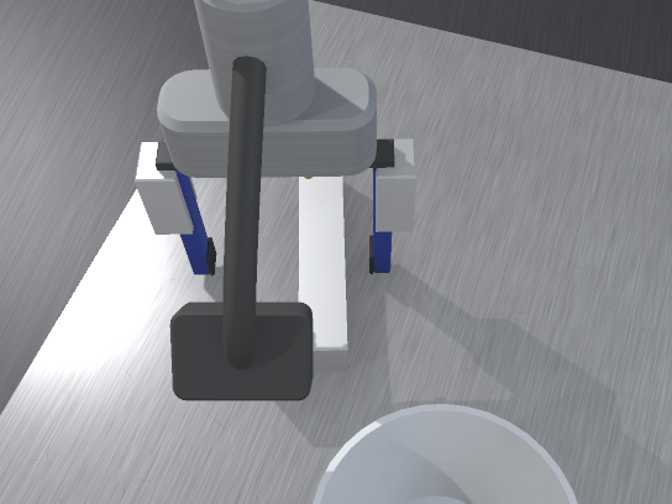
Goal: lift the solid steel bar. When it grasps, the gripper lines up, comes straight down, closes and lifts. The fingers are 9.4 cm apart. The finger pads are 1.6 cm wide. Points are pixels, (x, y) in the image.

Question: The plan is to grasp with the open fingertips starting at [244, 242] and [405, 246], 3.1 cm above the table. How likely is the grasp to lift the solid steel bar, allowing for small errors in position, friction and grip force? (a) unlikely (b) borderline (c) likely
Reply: a
